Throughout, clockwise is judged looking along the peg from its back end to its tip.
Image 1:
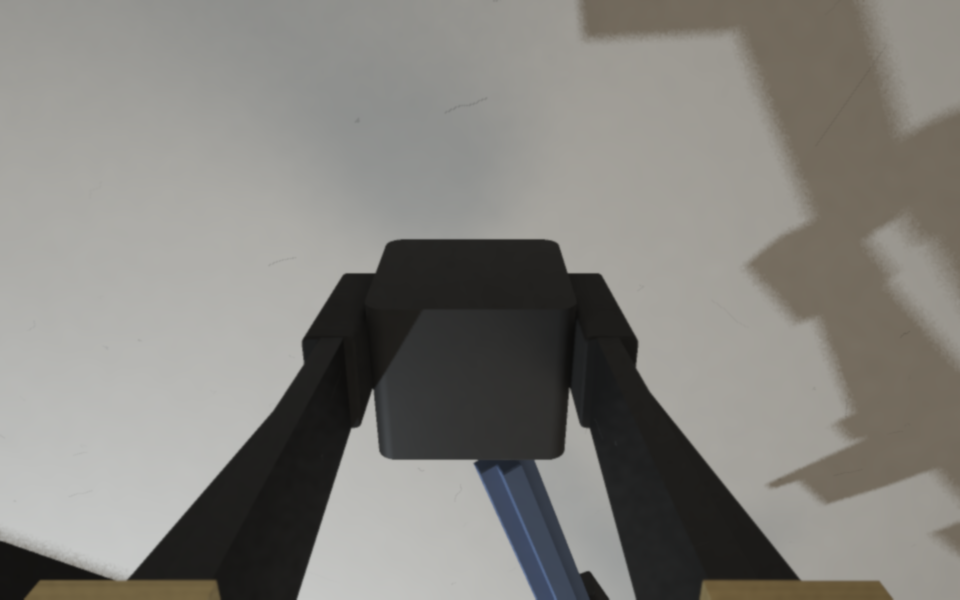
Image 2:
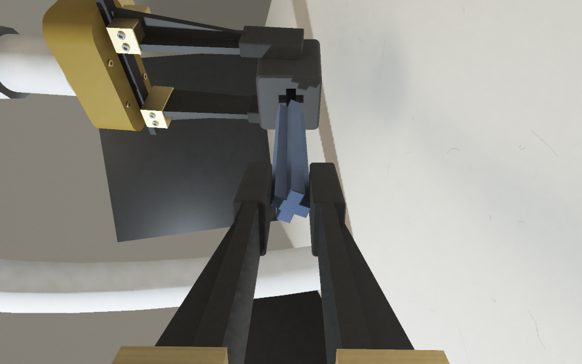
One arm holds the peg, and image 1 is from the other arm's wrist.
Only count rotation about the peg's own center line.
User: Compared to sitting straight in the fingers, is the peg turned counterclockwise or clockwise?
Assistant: Clockwise
